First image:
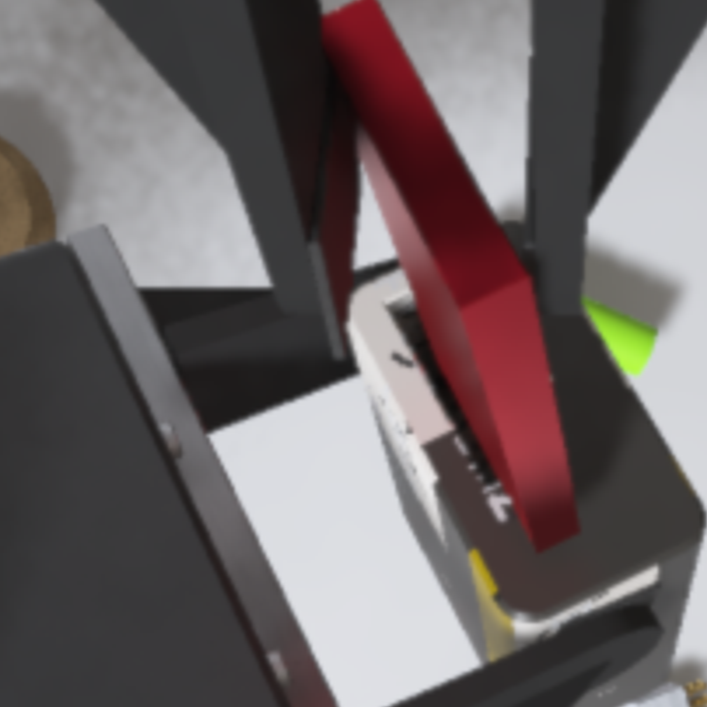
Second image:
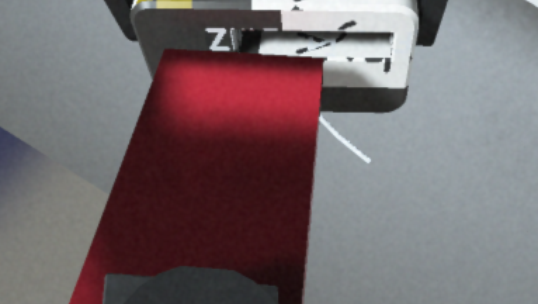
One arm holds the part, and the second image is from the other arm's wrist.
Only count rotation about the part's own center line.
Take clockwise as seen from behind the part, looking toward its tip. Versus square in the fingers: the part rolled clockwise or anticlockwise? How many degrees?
27° anticlockwise
